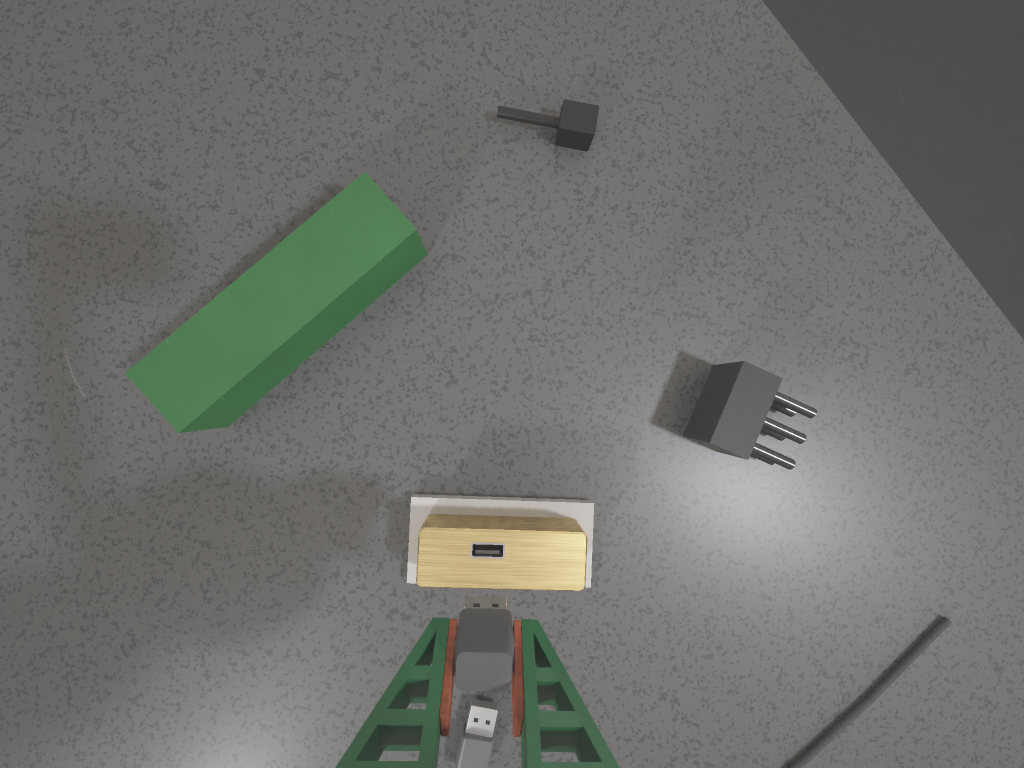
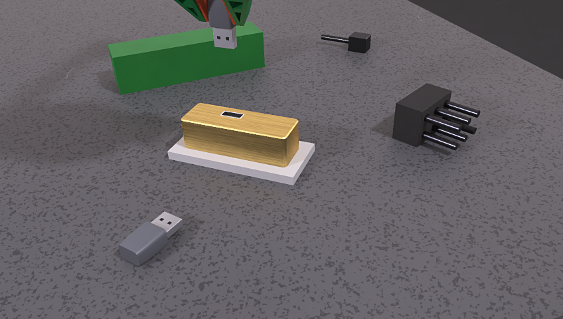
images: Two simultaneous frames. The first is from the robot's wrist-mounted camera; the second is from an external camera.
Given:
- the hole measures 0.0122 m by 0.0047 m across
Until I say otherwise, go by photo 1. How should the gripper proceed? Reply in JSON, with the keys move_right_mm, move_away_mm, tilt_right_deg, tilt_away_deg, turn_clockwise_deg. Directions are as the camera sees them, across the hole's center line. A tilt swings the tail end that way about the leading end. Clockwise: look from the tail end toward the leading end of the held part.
{"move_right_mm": 0.1, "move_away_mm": 0.0, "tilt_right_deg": 0, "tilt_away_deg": 0, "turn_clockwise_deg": 0}
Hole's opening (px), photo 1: (487, 550)
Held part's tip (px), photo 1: (485, 603)
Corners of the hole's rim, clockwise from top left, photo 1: (472, 544), (503, 545), (502, 557), (472, 556)
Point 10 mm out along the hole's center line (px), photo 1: (487, 560)
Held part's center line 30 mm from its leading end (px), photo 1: (483, 669)
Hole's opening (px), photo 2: (232, 114)
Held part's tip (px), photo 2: (225, 46)
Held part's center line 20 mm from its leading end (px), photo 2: (222, 10)
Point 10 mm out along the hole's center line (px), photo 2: (230, 99)
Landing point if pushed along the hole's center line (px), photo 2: (232, 114)
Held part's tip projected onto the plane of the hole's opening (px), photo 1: (487, 550)
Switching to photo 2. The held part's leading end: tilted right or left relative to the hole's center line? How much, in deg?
0°
